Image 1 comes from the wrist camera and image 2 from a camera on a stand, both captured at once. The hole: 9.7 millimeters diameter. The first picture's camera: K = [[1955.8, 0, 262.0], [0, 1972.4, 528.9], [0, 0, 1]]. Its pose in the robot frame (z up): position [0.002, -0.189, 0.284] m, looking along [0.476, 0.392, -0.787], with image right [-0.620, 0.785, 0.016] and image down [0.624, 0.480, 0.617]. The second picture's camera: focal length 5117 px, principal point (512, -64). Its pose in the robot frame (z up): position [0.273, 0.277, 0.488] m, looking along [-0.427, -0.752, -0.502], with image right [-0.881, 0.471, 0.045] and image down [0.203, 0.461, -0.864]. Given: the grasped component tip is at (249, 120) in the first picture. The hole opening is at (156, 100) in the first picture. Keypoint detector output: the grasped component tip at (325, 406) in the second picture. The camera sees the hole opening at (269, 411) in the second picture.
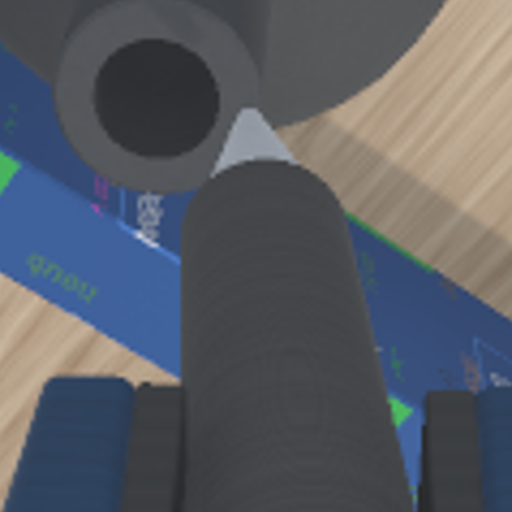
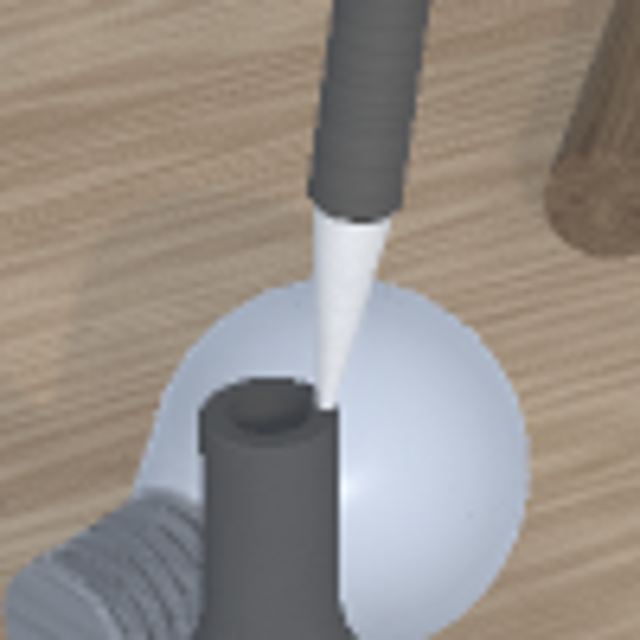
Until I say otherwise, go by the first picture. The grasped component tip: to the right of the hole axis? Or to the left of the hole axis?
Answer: right

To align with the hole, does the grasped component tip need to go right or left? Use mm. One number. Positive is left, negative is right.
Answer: 7

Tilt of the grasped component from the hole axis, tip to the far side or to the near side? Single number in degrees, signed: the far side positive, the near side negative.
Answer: 8

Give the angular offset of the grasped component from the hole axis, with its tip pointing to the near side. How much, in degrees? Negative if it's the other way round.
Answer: -8
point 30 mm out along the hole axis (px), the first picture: (116, 290)
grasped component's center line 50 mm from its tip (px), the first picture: (283, 397)
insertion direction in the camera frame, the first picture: [0.04, -0.58, 0.81]
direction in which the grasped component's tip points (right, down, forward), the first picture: [-0.04, -0.47, 0.88]
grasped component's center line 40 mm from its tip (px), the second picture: (370, 86)
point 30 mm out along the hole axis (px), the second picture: (266, 183)
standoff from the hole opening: 3 mm
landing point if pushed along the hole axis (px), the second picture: (325, 426)
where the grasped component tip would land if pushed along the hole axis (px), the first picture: (250, 105)

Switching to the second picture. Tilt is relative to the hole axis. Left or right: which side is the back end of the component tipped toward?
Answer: Right

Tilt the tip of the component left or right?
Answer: Right
